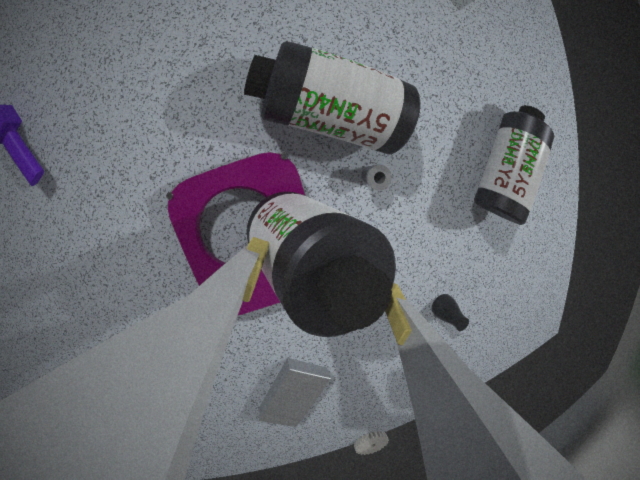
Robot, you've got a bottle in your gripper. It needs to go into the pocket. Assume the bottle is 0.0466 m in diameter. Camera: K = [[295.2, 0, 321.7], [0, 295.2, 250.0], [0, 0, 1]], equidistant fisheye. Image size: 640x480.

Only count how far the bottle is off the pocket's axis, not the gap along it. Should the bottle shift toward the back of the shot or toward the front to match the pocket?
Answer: Toward the back
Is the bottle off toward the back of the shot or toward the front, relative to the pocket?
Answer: Toward the front
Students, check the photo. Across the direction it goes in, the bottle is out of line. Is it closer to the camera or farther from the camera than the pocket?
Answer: Closer
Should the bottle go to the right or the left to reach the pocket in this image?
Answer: The left
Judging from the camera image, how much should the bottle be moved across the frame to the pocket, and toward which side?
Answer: 27.6 mm toward the left
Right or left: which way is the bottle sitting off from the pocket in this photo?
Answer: right
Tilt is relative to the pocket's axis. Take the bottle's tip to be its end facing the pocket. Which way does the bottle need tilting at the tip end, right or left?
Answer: Right
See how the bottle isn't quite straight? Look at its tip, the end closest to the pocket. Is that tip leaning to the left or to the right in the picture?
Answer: Left
